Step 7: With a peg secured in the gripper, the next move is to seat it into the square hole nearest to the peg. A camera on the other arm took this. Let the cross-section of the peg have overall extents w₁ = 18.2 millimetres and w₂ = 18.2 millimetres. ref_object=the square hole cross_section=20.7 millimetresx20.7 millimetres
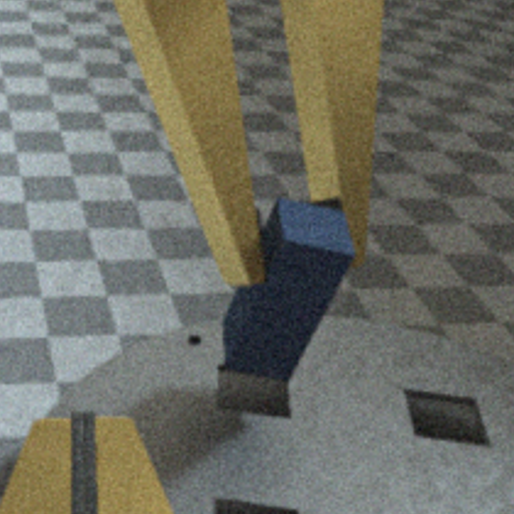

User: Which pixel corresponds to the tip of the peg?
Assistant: [254, 352]
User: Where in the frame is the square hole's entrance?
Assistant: [253, 390]
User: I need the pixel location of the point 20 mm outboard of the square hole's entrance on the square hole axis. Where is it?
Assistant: [265, 334]
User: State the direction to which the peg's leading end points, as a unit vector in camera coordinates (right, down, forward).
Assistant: [-0.22, 0.76, 0.61]
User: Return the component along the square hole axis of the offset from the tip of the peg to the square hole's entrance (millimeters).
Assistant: 13.3 mm
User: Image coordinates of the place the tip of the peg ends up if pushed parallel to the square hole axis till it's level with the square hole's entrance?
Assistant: [247, 388]
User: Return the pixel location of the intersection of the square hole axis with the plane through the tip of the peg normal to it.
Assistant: [260, 353]
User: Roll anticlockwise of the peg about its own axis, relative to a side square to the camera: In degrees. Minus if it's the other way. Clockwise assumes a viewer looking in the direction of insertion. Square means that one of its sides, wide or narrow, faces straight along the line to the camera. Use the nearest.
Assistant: 21
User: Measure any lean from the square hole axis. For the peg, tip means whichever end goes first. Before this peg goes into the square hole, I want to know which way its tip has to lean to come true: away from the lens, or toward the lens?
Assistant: Toward the lens
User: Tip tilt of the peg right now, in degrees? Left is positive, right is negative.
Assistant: +11°
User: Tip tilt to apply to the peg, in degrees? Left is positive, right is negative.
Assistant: -11°
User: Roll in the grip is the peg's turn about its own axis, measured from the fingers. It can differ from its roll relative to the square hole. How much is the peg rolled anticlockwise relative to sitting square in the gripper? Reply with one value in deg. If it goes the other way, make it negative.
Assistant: -24
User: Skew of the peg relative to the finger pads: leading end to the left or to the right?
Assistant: Left
